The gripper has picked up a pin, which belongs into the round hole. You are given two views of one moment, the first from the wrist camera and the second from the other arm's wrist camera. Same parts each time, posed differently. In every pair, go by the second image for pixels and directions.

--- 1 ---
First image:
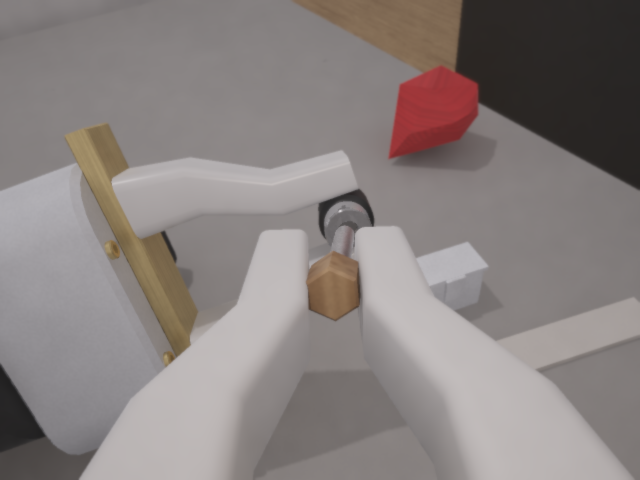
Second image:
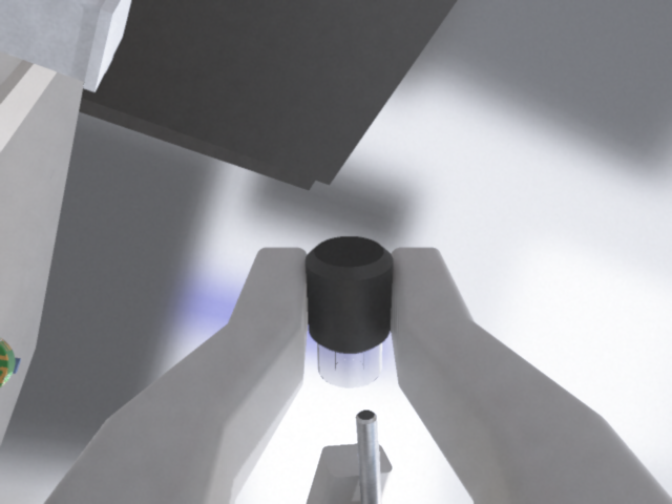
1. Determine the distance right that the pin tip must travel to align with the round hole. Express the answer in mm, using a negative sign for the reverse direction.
-3
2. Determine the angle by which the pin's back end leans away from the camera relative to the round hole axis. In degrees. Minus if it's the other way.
-6
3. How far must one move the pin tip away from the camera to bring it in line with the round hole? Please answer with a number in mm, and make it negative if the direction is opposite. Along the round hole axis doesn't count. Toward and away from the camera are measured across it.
0
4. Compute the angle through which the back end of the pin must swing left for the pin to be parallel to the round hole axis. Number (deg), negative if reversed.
3
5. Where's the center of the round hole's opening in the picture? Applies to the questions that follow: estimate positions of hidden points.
x=349, y=368
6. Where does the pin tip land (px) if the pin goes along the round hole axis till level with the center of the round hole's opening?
x=366, y=370
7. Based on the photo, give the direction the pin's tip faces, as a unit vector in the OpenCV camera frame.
[-0.07, -0.93, -0.35]

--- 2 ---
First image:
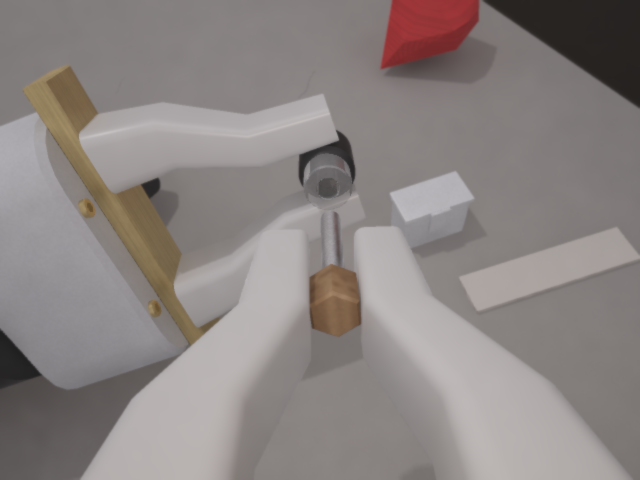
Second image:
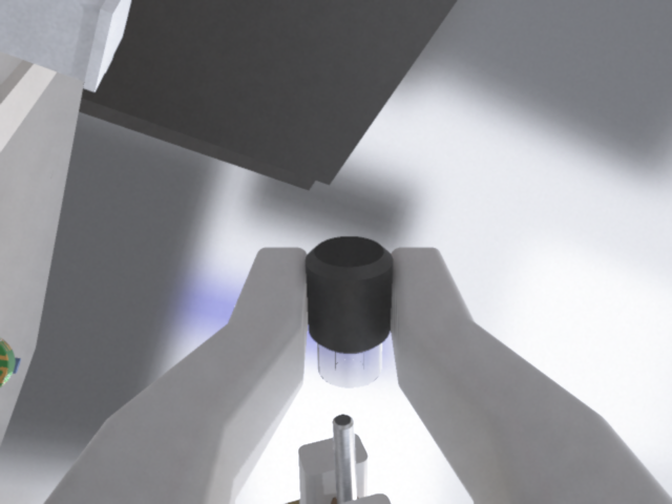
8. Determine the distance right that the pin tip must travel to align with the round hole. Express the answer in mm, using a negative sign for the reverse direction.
1
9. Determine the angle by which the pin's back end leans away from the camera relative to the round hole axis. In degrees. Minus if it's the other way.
0
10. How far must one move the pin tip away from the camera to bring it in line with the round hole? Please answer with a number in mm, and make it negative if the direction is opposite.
0
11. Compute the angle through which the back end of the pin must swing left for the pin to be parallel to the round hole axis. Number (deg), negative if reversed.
2
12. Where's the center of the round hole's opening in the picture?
x=349, y=368
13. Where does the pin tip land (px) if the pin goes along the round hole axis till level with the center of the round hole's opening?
x=342, y=369
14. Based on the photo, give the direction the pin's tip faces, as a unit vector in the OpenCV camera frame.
[-0.04, -0.89, -0.44]

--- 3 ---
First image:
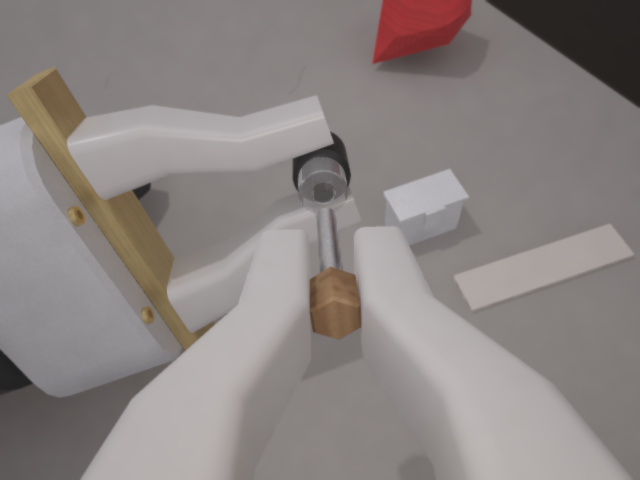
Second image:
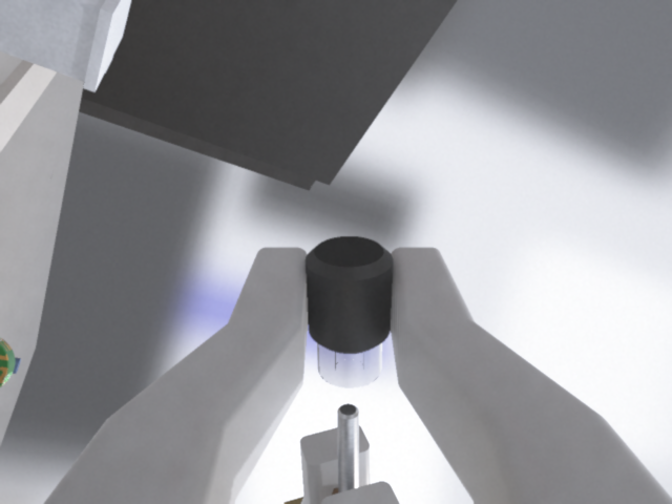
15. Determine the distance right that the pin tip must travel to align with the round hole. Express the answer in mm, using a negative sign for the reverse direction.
0
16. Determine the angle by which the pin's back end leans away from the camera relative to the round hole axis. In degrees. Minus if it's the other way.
0
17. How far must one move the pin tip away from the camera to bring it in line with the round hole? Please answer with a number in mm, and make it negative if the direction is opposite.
0
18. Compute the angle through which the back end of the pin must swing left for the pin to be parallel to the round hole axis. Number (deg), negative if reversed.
0
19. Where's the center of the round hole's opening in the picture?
x=349, y=368
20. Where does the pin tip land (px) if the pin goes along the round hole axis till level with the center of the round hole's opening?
x=347, y=368
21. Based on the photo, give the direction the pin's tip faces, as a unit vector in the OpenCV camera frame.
[-0.01, -0.89, -0.45]

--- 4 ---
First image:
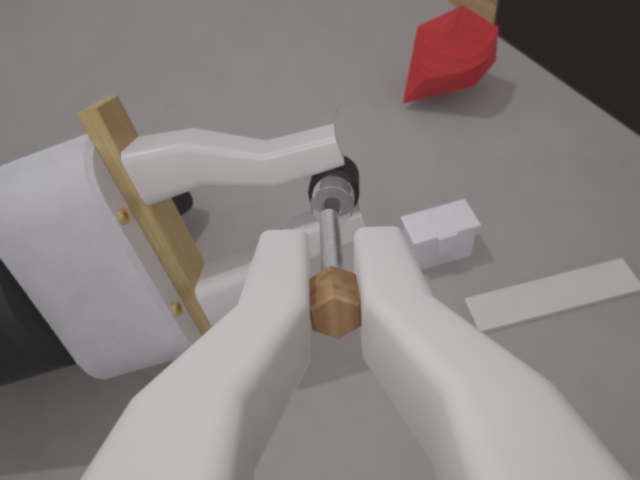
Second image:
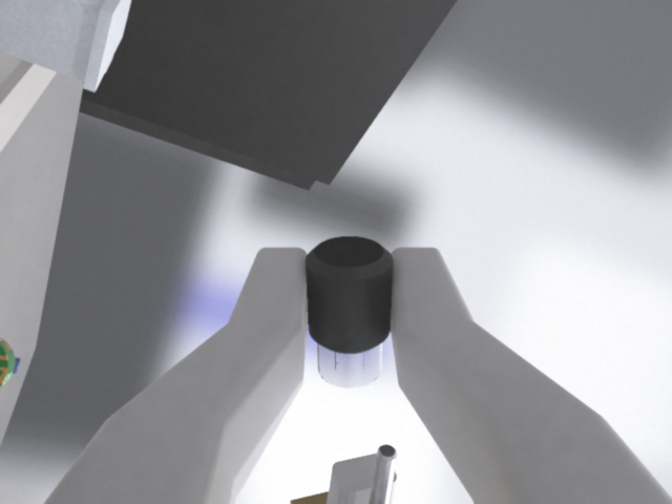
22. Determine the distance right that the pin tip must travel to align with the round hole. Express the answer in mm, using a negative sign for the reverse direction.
-8
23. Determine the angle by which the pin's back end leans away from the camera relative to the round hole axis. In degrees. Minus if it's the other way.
3
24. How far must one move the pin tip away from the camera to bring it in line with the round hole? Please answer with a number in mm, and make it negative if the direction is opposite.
-4
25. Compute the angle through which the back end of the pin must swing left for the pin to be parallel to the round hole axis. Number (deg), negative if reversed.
-5
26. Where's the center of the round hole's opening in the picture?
x=349, y=368
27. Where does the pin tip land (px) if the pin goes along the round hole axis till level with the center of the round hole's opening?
x=391, y=357
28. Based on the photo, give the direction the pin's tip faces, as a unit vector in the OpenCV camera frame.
[0.07, -0.86, -0.50]

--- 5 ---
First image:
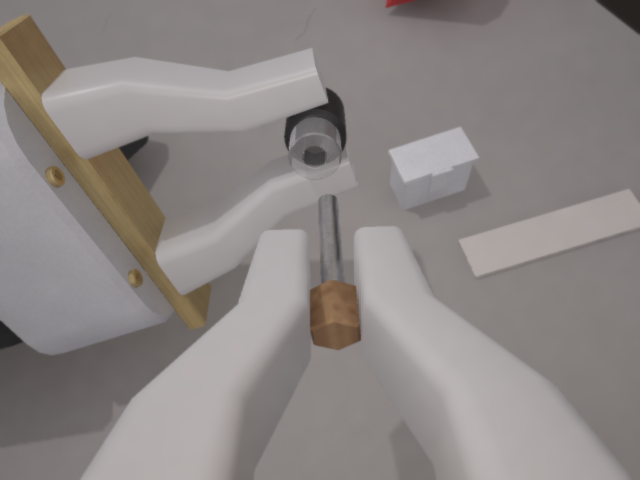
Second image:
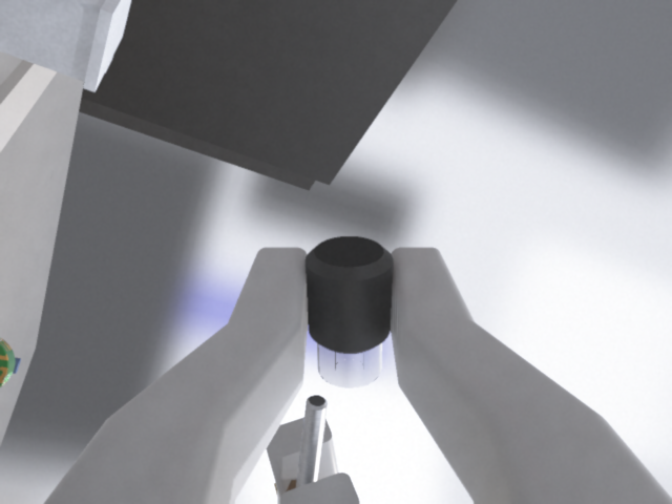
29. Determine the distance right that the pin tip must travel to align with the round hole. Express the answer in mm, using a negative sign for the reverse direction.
7
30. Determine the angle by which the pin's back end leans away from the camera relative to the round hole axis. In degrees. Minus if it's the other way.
-1
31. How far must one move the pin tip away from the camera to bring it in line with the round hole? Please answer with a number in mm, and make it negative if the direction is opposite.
-1
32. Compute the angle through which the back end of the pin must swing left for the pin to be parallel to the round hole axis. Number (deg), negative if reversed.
-7
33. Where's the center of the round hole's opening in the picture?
x=349, y=368
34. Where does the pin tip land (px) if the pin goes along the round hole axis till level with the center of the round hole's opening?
x=315, y=366
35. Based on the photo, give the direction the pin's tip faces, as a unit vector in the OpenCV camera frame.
[0.11, -0.89, -0.43]

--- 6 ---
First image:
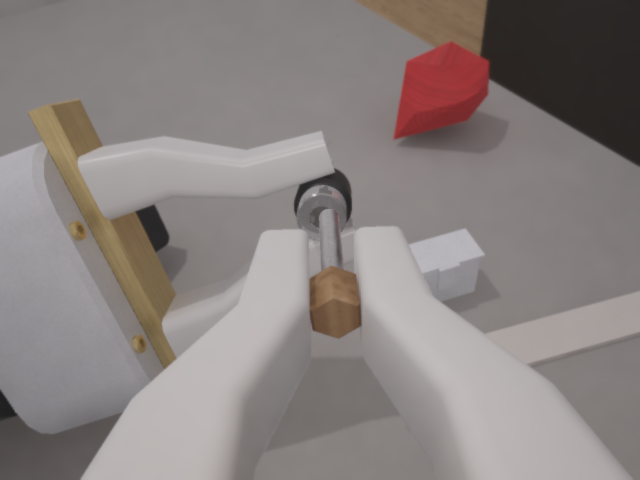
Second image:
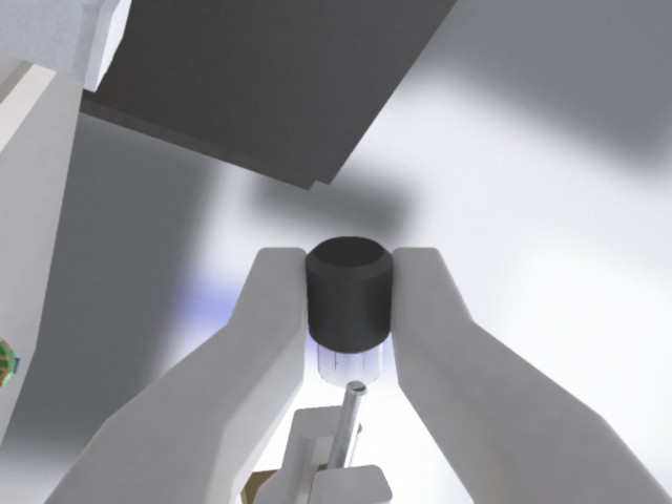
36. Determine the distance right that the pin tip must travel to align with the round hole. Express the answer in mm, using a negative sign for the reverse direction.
-2
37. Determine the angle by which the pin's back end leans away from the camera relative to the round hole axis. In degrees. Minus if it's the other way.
-1
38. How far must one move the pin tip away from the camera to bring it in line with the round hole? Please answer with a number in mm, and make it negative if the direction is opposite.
-3
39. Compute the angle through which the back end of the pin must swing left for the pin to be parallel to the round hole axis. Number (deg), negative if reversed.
-11
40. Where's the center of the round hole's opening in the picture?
x=349, y=368
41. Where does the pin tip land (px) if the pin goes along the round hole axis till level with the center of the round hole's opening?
x=357, y=359
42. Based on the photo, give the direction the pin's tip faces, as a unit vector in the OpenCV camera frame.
[0.18, -0.88, -0.44]
